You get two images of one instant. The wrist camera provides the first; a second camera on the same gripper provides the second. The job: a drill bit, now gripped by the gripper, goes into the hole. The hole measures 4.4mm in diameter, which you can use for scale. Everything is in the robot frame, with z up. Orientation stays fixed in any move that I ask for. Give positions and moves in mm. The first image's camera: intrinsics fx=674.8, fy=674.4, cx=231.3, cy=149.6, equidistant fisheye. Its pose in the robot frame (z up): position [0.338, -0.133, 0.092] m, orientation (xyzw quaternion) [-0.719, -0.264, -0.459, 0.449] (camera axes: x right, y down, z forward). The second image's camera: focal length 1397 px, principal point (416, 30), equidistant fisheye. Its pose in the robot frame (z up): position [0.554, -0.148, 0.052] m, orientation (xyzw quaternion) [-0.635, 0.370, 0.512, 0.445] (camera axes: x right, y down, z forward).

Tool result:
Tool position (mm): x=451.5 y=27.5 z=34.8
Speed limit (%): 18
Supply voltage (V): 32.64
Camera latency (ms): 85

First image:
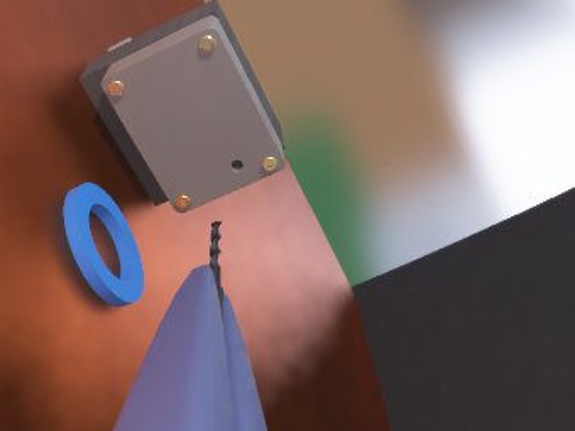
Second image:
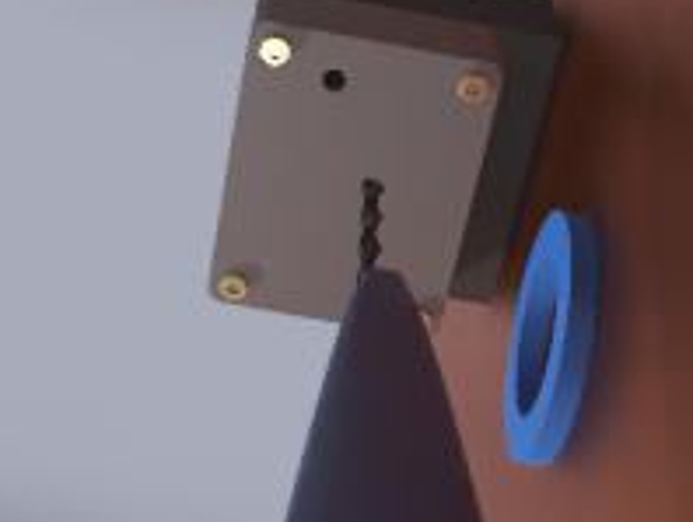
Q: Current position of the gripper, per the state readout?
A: x=451.5 y=27.5 z=34.8

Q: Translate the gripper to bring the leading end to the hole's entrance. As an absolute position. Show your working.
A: Now at x=451.5 y=27.5 z=34.8
Move by x=2.1 y=38.3 z=8.6
x: 451.5 + 2.1 = 453.6
y: 27.5 + 38.3 = 65.8
z: 34.8 + 8.6 = 43.4
=> x=453.6 y=65.8 z=43.4
